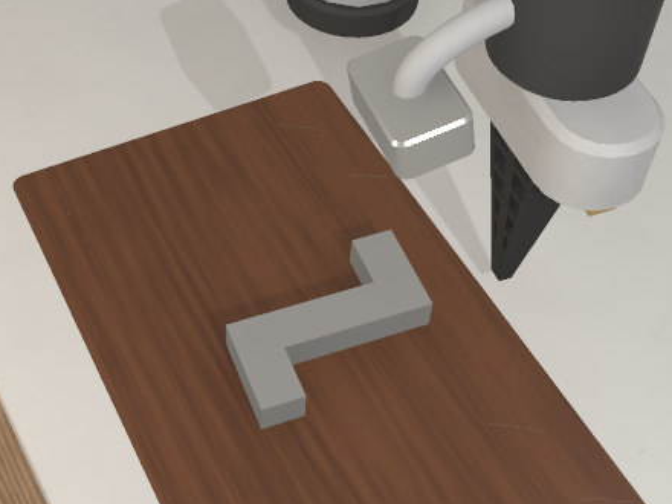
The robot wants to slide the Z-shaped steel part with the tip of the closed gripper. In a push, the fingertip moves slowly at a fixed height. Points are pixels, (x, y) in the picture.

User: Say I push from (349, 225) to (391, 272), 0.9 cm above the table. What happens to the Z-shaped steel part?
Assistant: It slides, and turns clockwise by about 20° (seen from above).
